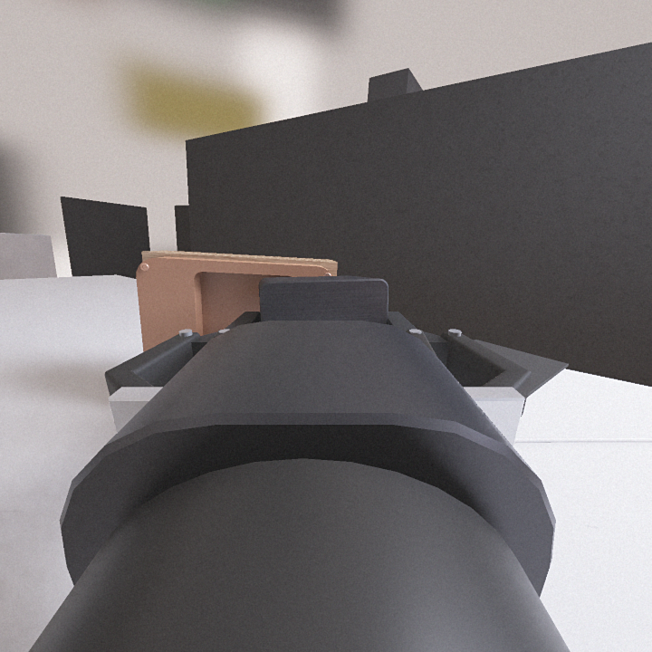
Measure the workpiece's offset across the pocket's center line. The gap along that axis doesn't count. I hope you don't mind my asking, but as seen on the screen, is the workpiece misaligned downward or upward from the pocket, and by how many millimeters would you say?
Downward, 1.1 mm
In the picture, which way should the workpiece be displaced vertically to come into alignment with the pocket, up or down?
Up
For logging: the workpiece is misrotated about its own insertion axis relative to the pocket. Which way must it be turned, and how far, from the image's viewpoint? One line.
clockwise 3.6 degrees
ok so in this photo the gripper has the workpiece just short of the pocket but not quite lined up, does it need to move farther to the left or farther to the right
farther to the left
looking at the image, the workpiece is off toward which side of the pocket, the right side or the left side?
the right side
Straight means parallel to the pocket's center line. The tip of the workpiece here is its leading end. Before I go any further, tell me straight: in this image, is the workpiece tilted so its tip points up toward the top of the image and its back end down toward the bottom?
No
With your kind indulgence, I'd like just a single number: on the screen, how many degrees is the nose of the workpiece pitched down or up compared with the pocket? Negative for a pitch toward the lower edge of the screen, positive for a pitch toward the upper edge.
-4.0°
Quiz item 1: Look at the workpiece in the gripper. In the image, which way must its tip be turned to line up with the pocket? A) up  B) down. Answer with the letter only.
A
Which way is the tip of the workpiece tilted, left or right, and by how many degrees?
Left, 7.0 degrees
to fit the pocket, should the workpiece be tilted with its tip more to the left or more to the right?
right
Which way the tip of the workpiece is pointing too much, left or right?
It points too much to the left.
